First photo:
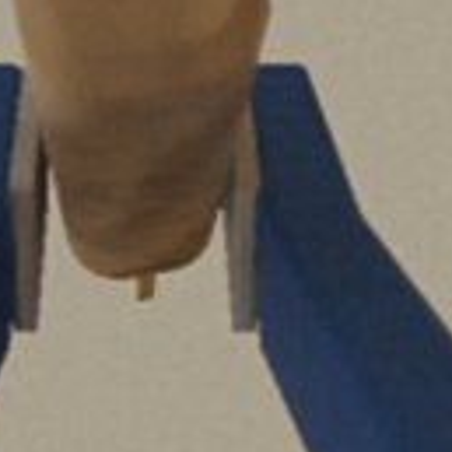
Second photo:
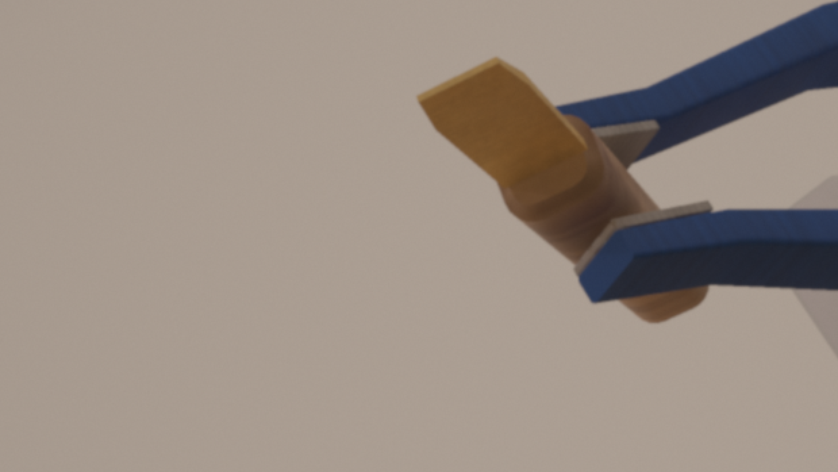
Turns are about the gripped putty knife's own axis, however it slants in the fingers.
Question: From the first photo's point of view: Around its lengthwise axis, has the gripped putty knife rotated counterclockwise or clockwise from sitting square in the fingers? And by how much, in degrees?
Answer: counterclockwise, 10 degrees
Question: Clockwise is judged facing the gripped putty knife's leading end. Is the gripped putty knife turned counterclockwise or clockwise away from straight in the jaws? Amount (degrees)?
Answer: clockwise, 10 degrees
